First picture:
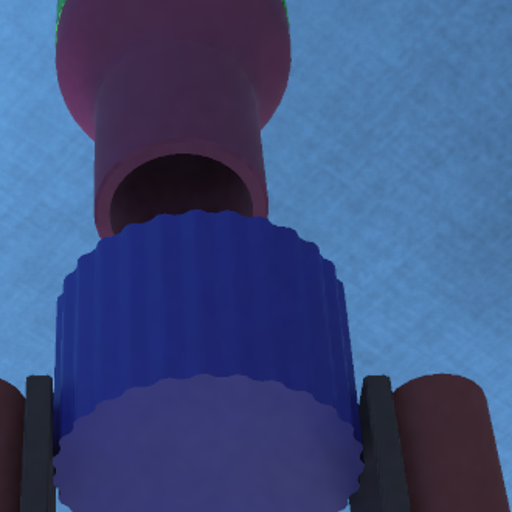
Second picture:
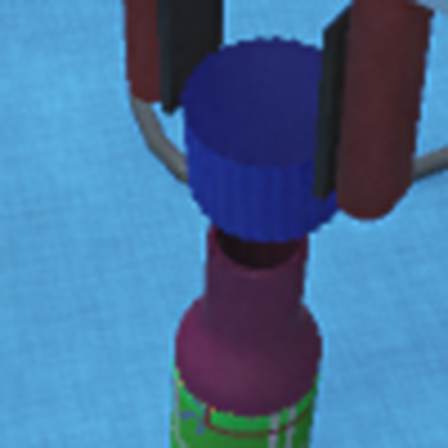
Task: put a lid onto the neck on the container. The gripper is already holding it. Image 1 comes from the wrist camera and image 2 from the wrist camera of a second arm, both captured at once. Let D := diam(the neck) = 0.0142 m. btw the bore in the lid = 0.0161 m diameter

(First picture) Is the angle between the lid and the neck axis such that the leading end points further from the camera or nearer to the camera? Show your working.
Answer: If it were straight, the lid would be seen about 40° from end-on
It's seen about 48° from end-on
Its tail end leans 48 - 40 = 8° further from the camera, so its leading end points nearer to the camera
Answer: nearer
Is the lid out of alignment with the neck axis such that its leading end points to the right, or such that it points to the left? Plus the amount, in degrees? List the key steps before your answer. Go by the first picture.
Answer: Leading end at (200, 314)
10 mm back along its center line: (205, 418)
If it were straight, that would be at (206, 405)
The difference has a component of 1.7 px to the left
At about 14.07 px/mm, that's 1.7 / 14.07 = 0.1 mm
Its tail end leans asin(0.1 / 10) = 1° that way, so its leading end points to the right
Answer: 1° right
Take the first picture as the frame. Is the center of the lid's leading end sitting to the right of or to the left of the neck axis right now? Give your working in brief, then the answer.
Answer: Leading end at (200, 314), neck at (181, 213)
Gap along the axis ≈ 12.6 mm
Pushed straight on, it lands at (194, 214)
Its miss has a component of 13.0 px to the right
Scale that way ≈ 12.36 px/mm
Offset = 13.0 / 12.36 = 1.1 mm
Answer: right
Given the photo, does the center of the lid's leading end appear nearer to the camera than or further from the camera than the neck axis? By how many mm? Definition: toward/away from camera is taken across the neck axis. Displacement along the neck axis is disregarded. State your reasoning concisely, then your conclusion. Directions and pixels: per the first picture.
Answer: The first picture: leading end at (200, 314), neck at (181, 213)
The second picture: leading end at (270, 175), neck at (258, 236)
Let g be the gap along the axis, d the offset away from the first picture's camera, and s the offset to the right in the first picture
s ≈ 1.1 mm
In the first picture it looks 7.6 mm out along the axis: 0.6 g + 0.8 d - 0.01 s = 7.6
In the second picture it looks 8.1 mm out along the axis: 0.68 g - 0.65 d - 0.34 s = 8.1
Solving: g = 12.6 mm, d = 0.1 mm
Answer: 0.1 mm further
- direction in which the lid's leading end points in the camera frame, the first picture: [0.00, -0.80, 0.60]
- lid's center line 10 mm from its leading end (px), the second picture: (269, 125)
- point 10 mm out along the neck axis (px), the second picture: (263, 185)
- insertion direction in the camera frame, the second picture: [-0.07, 0.74, 0.67]
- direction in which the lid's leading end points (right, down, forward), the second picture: [0.01, 0.67, 0.74]
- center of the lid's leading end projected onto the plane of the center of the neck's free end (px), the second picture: (264, 240)
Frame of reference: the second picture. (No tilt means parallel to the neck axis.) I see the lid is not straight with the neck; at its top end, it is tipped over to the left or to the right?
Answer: It is tipped to the left.
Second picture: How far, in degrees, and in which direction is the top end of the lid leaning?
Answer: 4° to the left
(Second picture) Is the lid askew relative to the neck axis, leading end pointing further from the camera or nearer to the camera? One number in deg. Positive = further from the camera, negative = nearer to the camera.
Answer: 7
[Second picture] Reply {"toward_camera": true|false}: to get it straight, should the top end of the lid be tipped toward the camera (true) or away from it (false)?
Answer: {"toward_camera": false}
